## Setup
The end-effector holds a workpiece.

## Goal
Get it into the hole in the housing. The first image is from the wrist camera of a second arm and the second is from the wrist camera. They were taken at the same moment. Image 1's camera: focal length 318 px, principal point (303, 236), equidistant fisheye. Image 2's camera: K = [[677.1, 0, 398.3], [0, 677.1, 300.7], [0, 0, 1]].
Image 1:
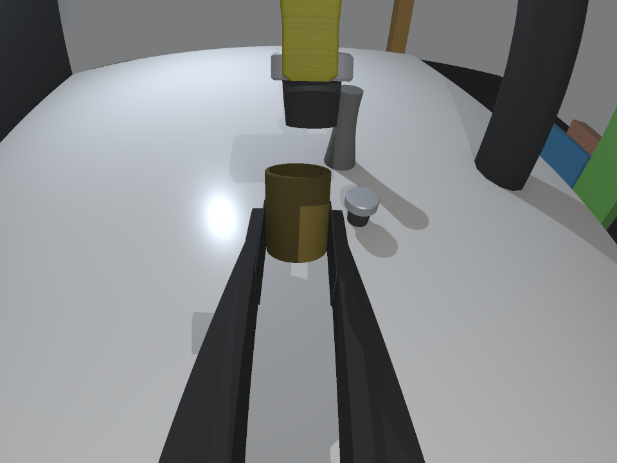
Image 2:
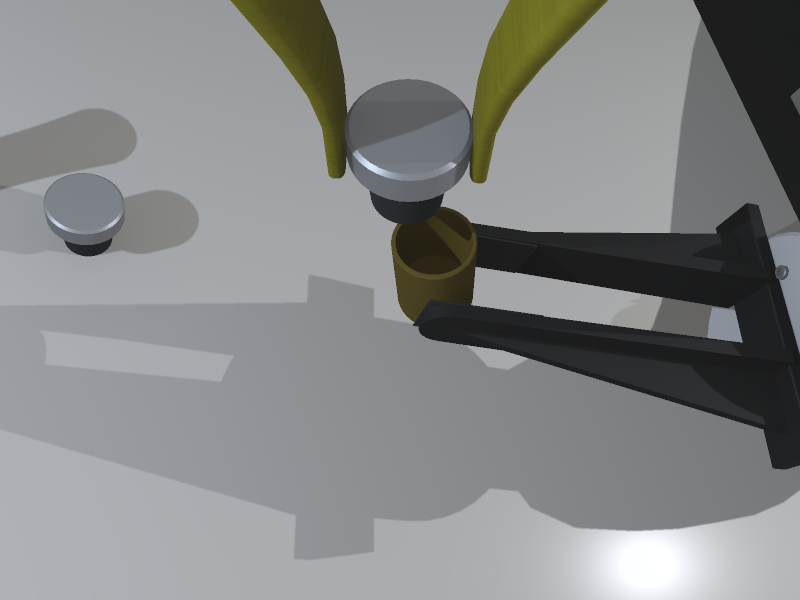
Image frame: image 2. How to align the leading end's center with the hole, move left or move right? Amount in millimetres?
Right, 7 mm
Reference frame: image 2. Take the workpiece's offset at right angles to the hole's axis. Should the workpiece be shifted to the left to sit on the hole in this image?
No
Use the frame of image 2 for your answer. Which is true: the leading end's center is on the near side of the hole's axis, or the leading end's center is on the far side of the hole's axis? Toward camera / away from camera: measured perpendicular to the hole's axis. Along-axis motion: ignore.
Far side
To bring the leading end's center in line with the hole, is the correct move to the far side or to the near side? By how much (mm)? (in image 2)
Near side, 5 mm
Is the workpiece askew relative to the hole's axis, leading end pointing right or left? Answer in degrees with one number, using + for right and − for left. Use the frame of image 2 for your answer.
-4
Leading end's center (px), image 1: (311, 124)
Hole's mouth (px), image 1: (298, 169)
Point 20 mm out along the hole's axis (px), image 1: (299, 114)
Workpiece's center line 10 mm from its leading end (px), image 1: (311, 98)
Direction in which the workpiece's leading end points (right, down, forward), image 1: [-0.01, 0.88, 0.48]
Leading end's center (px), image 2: (406, 193)
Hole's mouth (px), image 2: (434, 240)
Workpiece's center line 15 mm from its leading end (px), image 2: (408, 157)
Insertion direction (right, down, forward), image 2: [0.06, 0.45, 0.89]
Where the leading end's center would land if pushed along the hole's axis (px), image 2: (409, 227)
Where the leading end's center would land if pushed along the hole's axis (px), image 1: (310, 166)
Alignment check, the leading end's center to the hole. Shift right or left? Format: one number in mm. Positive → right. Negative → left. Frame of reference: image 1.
-4
